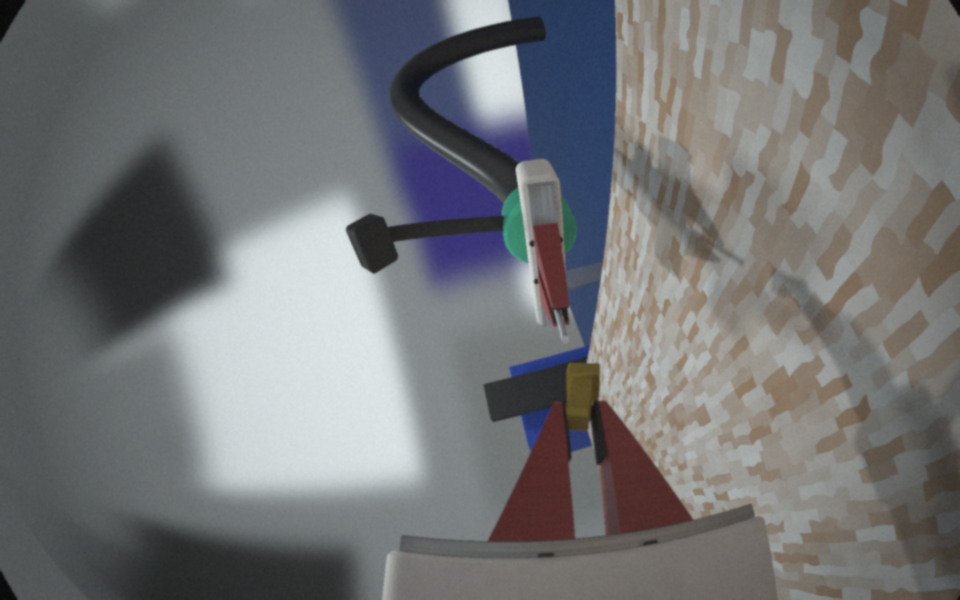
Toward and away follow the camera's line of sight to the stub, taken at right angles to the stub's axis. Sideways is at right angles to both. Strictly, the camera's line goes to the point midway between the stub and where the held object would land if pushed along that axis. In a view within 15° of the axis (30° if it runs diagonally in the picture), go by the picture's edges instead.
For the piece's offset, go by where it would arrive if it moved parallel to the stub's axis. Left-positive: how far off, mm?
-4 mm
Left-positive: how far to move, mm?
4 mm
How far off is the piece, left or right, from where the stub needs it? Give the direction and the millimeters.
4 mm right
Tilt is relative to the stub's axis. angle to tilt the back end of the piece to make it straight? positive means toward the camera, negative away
-15.4°
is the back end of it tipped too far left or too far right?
left
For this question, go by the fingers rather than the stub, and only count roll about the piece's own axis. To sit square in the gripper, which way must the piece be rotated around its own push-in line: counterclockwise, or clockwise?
It must be rotated clockwise, by 7.1 degrees.
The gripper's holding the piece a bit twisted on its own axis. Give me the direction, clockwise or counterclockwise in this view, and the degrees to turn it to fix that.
Clockwise, 7.1°
